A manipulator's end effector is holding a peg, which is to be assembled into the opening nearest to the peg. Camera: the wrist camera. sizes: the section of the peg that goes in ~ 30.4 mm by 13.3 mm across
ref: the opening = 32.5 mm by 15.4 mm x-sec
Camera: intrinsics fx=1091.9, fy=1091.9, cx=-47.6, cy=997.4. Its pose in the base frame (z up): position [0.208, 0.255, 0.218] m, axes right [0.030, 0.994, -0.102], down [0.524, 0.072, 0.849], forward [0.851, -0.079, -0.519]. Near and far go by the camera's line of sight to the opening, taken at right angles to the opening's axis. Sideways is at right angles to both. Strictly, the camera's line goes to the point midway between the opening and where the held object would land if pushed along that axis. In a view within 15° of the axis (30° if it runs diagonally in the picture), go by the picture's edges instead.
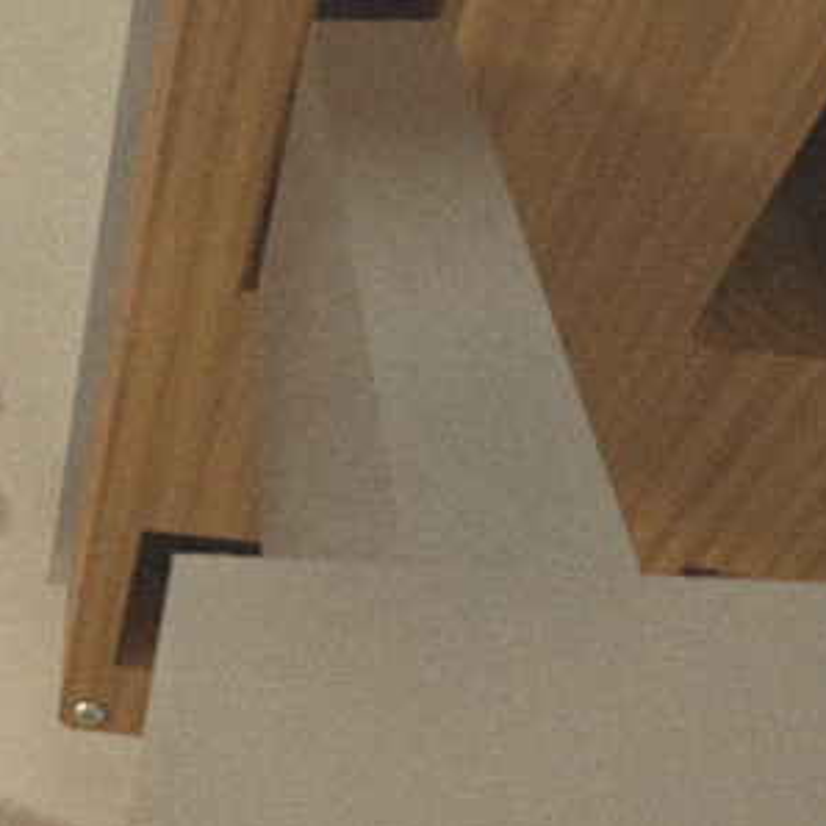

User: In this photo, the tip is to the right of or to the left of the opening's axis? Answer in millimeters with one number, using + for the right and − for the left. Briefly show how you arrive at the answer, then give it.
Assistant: Tip at (337, 197), opening at (348, 152)
Gap along the axis ≈ 12.9 mm
Pushed straight in, it lands at (328, 145)
Its miss has a component of 19.1 px to the left
Scale that way ≈ 9.87 px/mm
Offset = 19.1 / 9.87 = 1.9 mm
So: -1.9

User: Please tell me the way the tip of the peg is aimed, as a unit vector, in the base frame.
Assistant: [0.00, 0.00, -1.00]

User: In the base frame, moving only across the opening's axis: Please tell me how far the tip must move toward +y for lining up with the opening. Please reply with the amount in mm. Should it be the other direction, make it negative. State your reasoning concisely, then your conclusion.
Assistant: Move to the right ≈ 1.9 mm, along [-0.43, 0.90, 0.00]
Move away from the viewer ≈ 1.7 mm, along [0.90, 0.43, 0.00]
y: 1.9 × 0.9 + 1.7 × 0.43 = 2.4 mm
So: 2.4

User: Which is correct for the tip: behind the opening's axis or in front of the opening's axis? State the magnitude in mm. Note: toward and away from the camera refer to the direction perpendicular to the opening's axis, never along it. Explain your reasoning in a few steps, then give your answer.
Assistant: Tip at (337, 197), opening at (348, 152)
Gap along the axis ≈ 12.9 mm
Pushed straight in, it lands at (328, 145)
Its miss has a component of 15.6 px toward the viewer
Scale that way ≈ 9.35 px/mm
Offset = 15.6 / 9.35 = 1.7 mm
So: in front, 1.7 mm

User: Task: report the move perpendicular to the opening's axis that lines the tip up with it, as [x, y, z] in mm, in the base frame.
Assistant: [0.7, 2.5, 0.0]

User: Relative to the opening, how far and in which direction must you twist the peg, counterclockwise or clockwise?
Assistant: Twist it 4° clockwise.

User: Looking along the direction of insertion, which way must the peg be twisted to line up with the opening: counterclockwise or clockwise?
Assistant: clockwise

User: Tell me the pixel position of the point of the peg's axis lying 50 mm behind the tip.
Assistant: (383, 467)

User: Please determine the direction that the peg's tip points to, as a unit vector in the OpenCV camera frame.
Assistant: [0.10, -0.85, 0.52]

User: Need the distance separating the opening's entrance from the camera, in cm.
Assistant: 16.8 cm

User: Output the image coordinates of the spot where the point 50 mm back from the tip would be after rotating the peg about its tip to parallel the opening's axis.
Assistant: (383, 467)
